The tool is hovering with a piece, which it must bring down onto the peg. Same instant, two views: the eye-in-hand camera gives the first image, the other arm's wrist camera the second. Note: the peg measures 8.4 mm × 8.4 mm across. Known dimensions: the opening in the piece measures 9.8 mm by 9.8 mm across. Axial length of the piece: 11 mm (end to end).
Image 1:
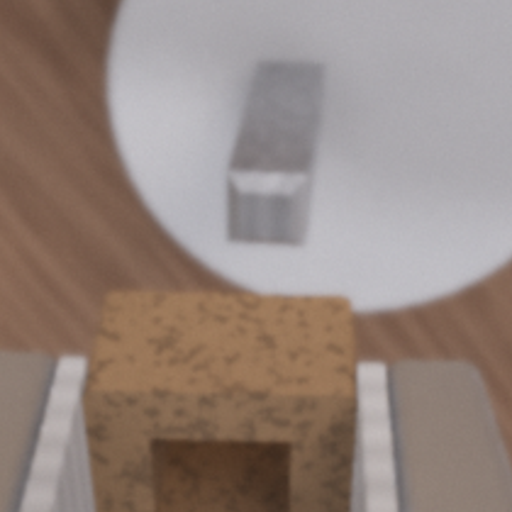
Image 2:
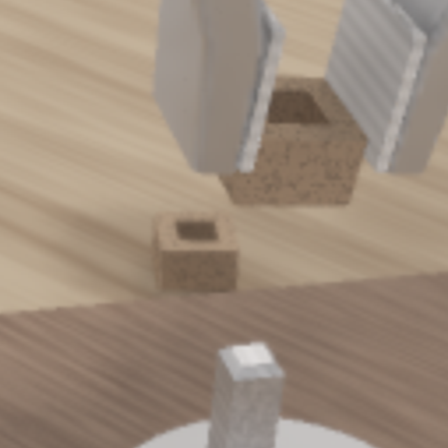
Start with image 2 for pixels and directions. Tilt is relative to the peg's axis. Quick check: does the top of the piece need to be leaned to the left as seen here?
Yes.

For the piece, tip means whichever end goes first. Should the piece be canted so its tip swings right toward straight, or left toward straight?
Right

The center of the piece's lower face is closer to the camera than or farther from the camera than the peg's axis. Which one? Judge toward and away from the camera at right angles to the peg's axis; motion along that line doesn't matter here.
Farther

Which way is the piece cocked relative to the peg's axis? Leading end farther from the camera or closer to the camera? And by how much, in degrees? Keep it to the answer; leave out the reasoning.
3.8° farther

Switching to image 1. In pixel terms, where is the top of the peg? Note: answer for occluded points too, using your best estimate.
(265,216)

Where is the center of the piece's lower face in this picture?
(229,383)

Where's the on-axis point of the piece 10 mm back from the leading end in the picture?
(222,477)

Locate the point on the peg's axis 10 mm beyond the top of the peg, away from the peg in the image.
(255,264)

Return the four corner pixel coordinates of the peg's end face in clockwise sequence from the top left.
(240,192), (291,194), (290,239), (240,237)

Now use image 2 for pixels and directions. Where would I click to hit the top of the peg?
(252,354)

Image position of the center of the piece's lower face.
(272,172)

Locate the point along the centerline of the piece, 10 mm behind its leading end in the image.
(287,114)

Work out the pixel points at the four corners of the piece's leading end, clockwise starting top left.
(196,138), (307,140), (351,206), (233,207)

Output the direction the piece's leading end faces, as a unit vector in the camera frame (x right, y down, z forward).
[-0.21, 0.82, 0.53]

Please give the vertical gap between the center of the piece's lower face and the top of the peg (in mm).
32

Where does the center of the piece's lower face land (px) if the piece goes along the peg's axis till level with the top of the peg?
(249,348)

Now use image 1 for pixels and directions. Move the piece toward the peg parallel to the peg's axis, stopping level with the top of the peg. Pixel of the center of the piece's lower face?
(266,201)

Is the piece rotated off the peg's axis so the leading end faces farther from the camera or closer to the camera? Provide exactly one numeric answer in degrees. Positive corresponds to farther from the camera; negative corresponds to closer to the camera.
-5.1

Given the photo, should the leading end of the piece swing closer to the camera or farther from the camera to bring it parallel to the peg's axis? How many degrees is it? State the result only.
5.1° farther
